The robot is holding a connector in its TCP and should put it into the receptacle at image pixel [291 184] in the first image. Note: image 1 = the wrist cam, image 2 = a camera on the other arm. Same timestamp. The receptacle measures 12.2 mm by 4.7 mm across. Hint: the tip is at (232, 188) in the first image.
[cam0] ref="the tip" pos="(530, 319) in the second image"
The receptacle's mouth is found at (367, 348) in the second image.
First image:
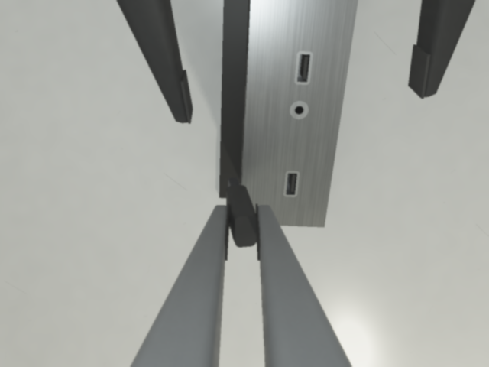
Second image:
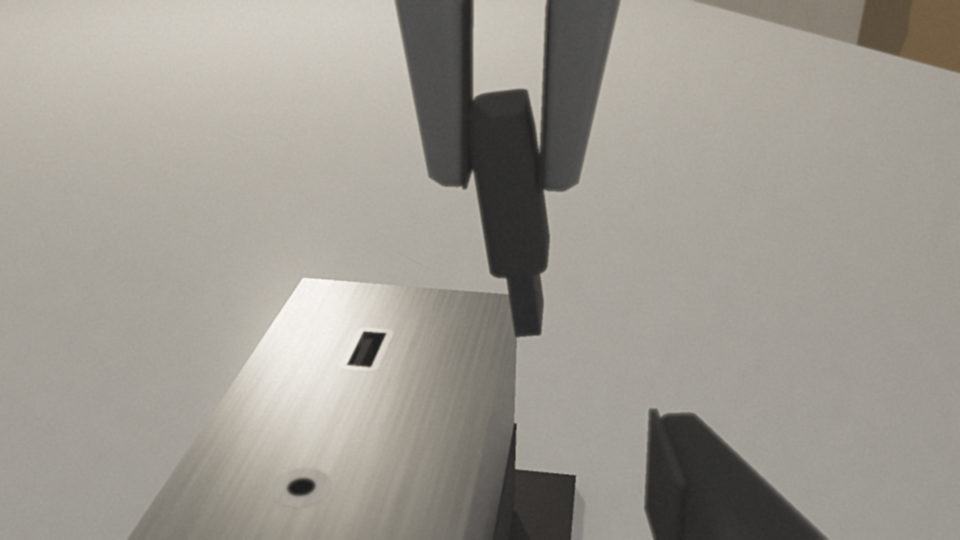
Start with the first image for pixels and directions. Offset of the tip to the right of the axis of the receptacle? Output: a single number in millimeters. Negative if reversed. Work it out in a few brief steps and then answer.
Tip at (232, 188), receptacle at (291, 184)
Gap along the axis ≈ 9.1 mm
Pushed straight in, it lands at (233, 180)
Its miss has a component of 57.7 px to the left
Scale that way ≈ 1.99 px/mm
Offset = 57.7 / 1.99 = 29.0 mm
=> -29.0
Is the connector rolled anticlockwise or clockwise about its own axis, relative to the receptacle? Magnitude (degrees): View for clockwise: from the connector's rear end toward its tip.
3° anticlockwise
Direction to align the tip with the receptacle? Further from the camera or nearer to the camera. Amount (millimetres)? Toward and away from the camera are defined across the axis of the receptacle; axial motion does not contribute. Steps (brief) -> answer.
The first image: tip at (232, 188), receptacle at (291, 184)
The second image: tip at (530, 319), receptacle at (367, 348)
Let g be the gap along the axis, d the offset away from the first image's camera, and s the offset to the right in the first image
s ≈ -29.0 mm
In the first image it looks -4.3 mm out along the axis: 0.44 g + 0.89 d + 0.14 s = -4.3
In the second image it looks 3.2 mm out along the axis: 0.85 g + 0.52 d + 0.07 s = 3.2
Solving: g = 9.1 mm, d = -4.7 mm
=> 4.7 mm further
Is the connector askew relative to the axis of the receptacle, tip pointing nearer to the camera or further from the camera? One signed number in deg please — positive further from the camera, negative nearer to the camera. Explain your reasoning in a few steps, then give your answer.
Tip at (232, 188)
30 mm back along its center line: (242, 220)
If it were straight, that would be at (231, 220)
The difference has a component of 1.9 px further from the camera
At about 2.08 px/mm, that's 1.9 / 2.08 = 0.9 mm
Its rear end leans asin(0.9 / 30) = 2° that way, so its tip points nearer to the camera
=> -2
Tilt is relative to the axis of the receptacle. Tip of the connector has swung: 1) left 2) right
1
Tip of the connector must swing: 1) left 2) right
2
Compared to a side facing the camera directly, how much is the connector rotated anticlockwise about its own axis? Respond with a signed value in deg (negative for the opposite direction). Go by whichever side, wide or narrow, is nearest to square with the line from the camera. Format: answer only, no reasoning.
-14
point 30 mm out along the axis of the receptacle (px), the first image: (298, 213)
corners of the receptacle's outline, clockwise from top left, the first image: (287, 172), (297, 173), (295, 195), (285, 194)
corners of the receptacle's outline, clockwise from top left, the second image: (363, 330), (387, 332), (371, 368), (345, 366)
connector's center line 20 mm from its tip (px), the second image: (514, 213)
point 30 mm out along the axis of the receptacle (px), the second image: (358, 195)
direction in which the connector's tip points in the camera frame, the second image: [0.15, 0.89, 0.43]
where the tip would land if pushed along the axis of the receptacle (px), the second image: (528, 364)
